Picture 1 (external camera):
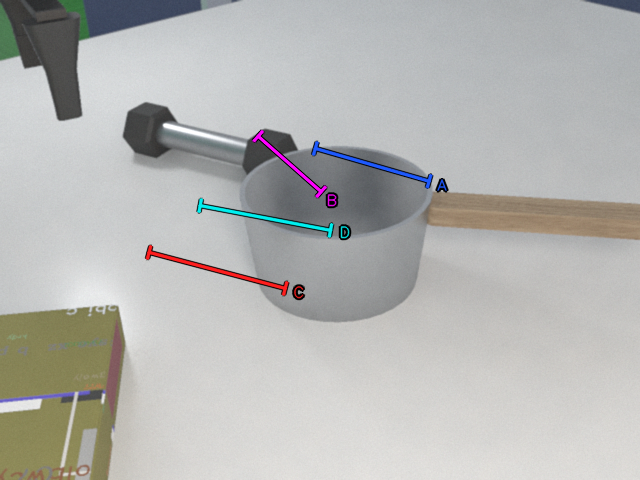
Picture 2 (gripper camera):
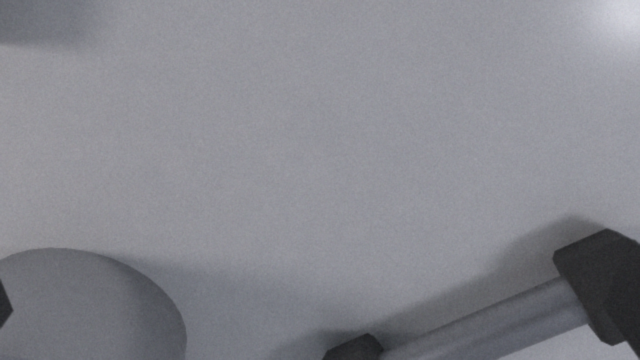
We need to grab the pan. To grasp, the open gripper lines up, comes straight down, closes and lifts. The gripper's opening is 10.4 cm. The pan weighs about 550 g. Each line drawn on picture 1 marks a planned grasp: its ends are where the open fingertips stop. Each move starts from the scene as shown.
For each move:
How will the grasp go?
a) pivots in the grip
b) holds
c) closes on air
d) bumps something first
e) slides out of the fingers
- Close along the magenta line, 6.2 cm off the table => a
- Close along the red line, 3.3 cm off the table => d
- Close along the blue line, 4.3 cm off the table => c
